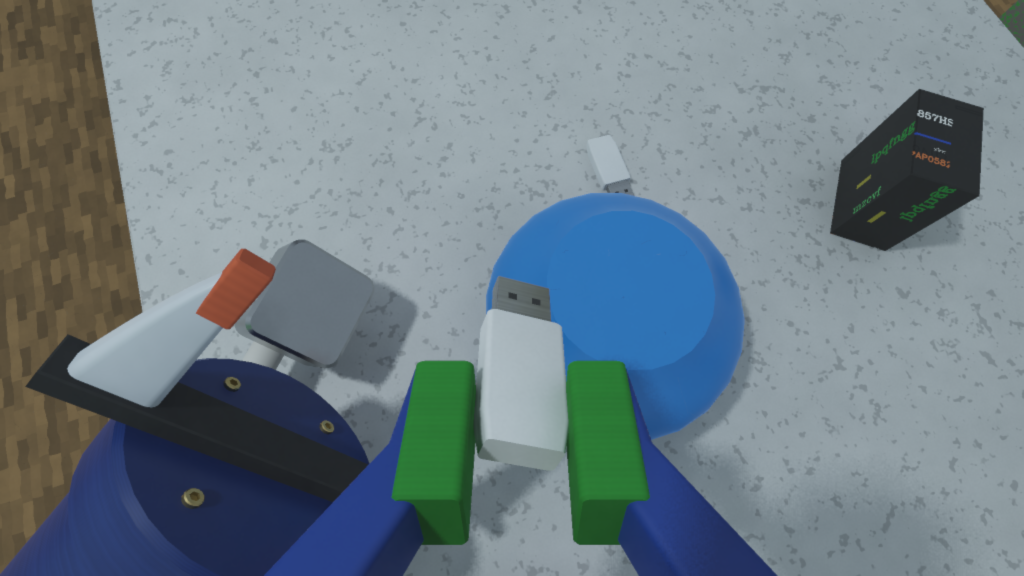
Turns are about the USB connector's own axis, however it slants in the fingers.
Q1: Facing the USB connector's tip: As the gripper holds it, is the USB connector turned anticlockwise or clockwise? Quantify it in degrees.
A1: Anticlockwise, 18°
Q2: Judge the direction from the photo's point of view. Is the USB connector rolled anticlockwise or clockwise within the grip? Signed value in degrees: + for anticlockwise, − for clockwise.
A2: -18
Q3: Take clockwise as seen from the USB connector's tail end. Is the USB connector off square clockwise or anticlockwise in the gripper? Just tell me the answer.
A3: Clockwise
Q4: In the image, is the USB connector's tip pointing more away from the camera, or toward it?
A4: Away
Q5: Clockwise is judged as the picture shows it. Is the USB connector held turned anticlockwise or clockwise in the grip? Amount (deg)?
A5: Clockwise, 18°
